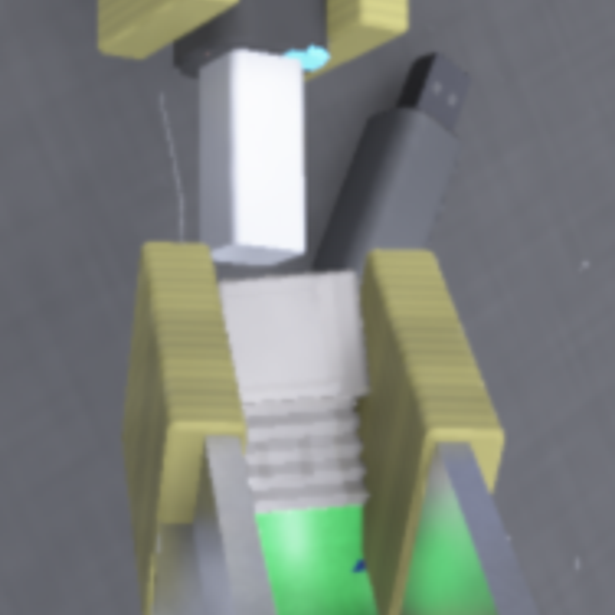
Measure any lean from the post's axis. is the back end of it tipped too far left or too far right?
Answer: right
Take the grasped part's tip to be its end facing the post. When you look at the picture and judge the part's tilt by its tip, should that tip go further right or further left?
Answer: The tip should go further right.
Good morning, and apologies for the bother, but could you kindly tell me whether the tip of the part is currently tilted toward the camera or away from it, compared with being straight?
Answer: Toward
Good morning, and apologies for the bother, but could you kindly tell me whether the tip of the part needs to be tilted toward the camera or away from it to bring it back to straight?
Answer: Away
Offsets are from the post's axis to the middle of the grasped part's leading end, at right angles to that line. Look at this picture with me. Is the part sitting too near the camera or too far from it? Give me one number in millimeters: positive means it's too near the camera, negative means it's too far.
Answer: +35.2 mm
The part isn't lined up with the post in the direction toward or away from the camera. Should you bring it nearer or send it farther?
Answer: Farther
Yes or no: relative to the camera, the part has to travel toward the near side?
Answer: No
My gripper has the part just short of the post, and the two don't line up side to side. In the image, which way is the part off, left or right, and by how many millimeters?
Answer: Right, 2.0 mm
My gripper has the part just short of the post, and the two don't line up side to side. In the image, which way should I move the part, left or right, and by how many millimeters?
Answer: Left, 2.0 mm
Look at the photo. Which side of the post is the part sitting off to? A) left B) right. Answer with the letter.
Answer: B
